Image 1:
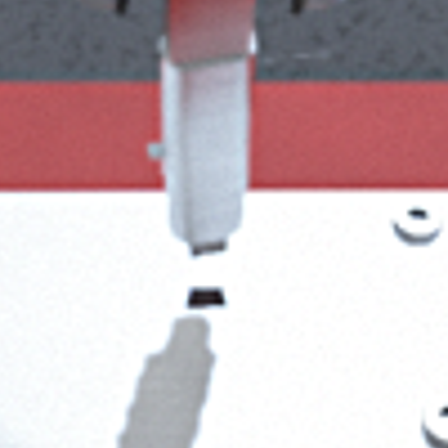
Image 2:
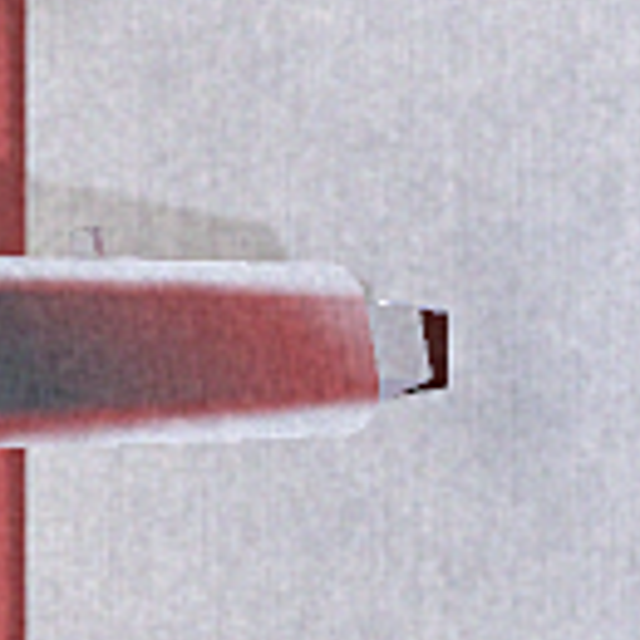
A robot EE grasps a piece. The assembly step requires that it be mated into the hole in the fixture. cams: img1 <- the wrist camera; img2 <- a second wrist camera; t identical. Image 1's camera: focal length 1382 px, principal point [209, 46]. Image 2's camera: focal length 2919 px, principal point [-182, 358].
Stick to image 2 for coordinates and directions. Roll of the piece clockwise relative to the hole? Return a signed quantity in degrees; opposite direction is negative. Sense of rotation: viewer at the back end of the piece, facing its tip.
-12
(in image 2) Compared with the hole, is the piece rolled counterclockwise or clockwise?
Counterclockwise
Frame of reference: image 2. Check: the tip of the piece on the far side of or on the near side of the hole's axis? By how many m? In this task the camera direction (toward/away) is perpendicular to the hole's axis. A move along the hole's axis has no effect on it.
Near side, 0.002 m
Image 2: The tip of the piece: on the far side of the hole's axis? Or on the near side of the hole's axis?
Near side
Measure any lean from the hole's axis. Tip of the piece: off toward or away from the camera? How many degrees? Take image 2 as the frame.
Toward, 17°
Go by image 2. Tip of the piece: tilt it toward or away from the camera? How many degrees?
Away, 17°
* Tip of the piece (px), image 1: [205, 245]
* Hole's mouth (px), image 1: [206, 297]
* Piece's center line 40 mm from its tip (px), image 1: [207, 46]
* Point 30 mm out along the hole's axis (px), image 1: [205, 100]
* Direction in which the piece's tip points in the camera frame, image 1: [-0.01, 0.57, 0.82]
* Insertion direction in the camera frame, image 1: [0.00, 0.79, 0.61]
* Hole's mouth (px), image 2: [414, 350]
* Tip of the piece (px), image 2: [401, 349]
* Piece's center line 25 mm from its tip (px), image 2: [76, 352]
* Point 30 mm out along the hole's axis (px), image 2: [197, 348]
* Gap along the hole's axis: 0.007 m
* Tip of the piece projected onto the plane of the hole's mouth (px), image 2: [444, 349]
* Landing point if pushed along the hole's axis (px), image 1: [205, 286]
